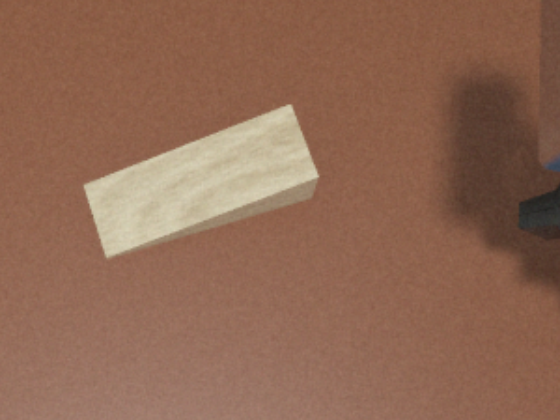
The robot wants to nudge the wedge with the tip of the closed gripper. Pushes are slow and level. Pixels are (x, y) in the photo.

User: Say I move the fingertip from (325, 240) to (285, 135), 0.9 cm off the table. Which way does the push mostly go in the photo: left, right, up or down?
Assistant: up

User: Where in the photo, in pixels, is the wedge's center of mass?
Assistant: (226, 177)

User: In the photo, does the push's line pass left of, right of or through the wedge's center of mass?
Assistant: Right of it

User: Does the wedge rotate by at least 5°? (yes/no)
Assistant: yes
